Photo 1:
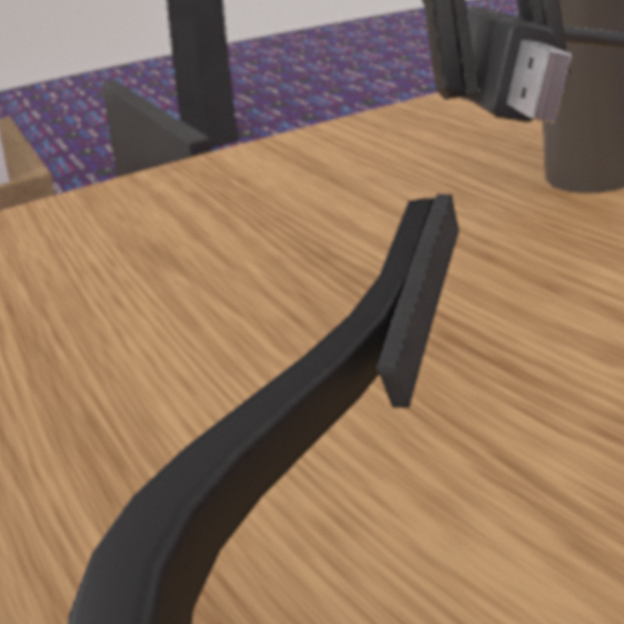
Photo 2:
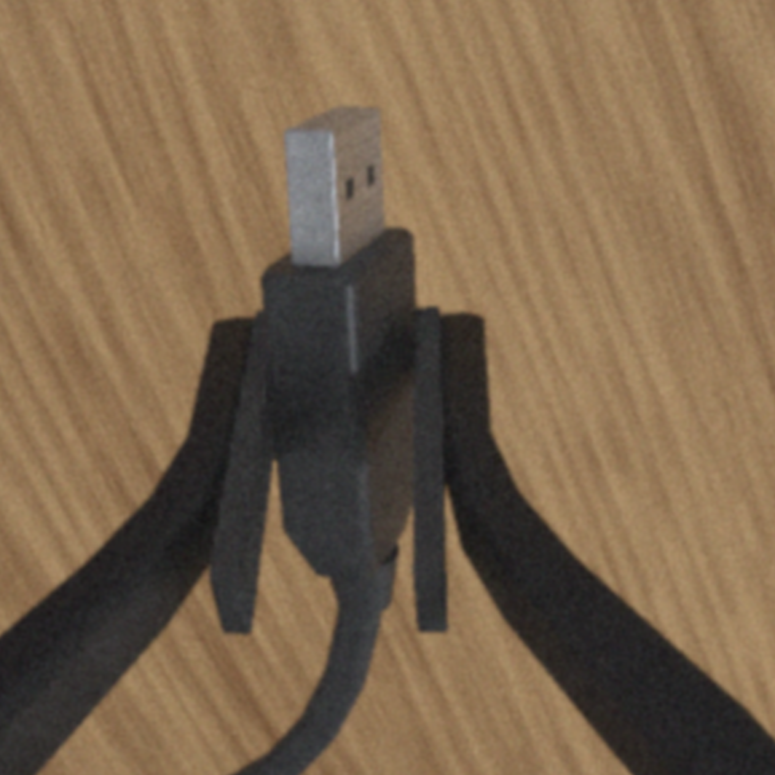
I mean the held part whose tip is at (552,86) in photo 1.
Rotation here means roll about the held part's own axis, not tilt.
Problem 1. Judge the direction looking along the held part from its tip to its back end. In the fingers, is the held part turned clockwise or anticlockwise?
clockwise

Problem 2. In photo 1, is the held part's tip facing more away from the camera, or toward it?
toward
